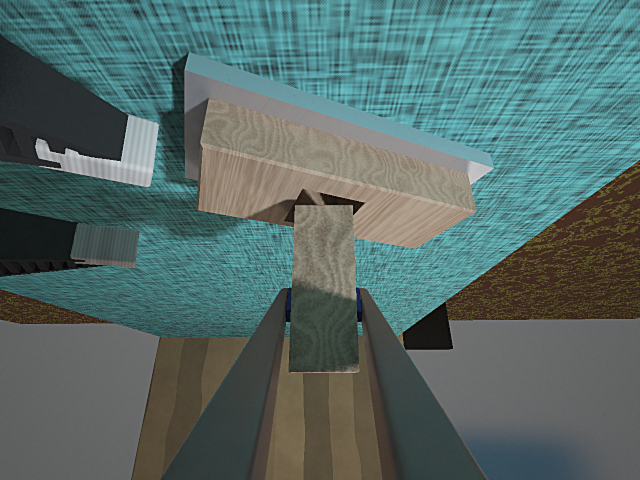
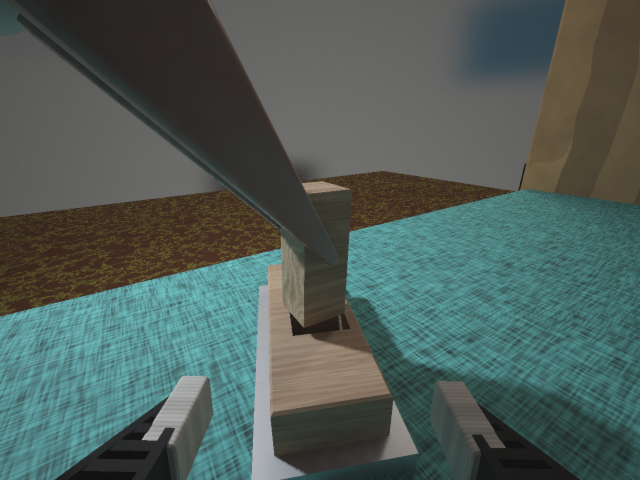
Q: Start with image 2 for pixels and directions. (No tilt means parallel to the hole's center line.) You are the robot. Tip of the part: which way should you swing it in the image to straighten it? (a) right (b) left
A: a
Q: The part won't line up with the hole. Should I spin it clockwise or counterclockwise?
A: Spin it 22° clockwise.
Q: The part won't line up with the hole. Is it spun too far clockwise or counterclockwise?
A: It's spun 22° too far counterclockwise.
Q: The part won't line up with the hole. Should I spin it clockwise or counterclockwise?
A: Spin it 22° clockwise.
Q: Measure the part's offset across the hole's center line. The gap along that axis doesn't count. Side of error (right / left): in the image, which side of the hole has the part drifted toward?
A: Left
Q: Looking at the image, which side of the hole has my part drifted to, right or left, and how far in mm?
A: Left, 2 mm
